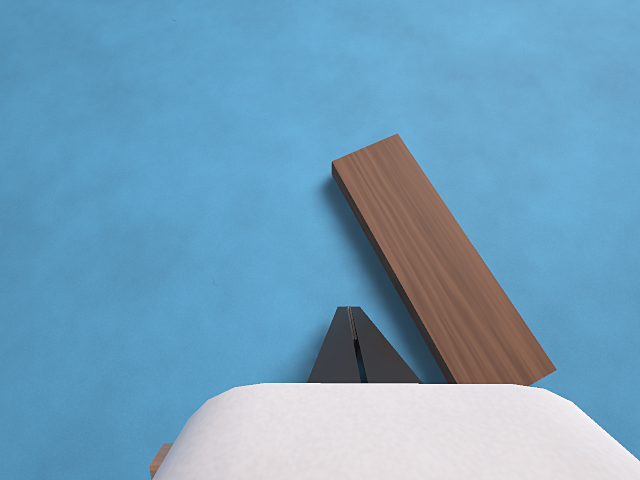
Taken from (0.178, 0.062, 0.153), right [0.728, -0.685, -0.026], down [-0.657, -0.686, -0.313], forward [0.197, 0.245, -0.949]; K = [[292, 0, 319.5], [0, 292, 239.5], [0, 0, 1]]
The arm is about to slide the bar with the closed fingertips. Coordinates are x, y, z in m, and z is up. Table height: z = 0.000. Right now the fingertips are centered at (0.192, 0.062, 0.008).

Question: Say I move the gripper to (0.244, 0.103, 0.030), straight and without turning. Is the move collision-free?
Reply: Yes.

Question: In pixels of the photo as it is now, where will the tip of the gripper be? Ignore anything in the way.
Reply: (368, 171)

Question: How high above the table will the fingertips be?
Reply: 0.030 m
